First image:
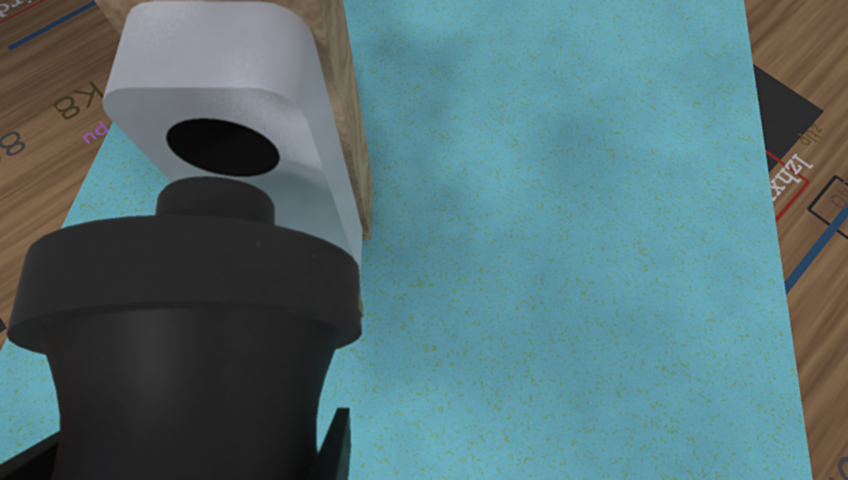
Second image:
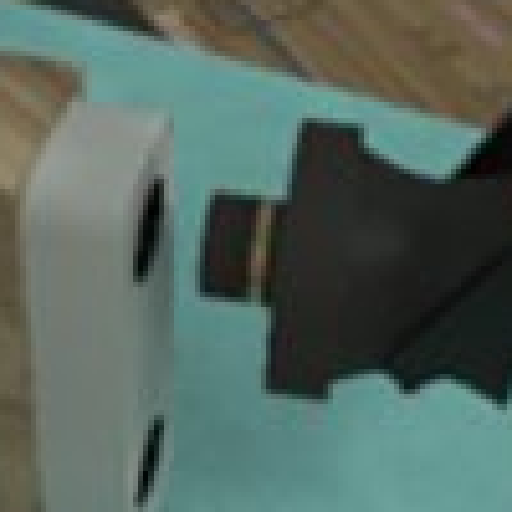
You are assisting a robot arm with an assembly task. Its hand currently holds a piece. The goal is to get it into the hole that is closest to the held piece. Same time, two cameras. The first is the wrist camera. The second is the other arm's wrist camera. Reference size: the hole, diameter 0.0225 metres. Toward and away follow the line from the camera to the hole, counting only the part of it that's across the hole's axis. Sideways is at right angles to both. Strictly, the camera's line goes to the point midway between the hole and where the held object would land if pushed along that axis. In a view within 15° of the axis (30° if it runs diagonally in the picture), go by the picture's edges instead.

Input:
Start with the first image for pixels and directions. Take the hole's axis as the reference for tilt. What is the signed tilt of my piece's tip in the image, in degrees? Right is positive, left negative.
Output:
-4°
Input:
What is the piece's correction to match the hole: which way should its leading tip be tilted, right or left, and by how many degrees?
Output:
Right, 4 degrees
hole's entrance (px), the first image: (225, 150)
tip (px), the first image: (219, 202)
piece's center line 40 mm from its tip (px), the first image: (202, 408)
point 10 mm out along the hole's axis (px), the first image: (218, 192)
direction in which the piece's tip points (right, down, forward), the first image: [-0.09, -0.92, 0.37]
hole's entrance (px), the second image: (149, 230)
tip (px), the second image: (206, 243)
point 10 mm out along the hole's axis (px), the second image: (196, 239)
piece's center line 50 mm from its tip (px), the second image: (453, 278)
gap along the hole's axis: 11.9 mm
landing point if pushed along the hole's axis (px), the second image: (149, 232)
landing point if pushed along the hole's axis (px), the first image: (227, 152)
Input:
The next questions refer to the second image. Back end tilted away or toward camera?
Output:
away
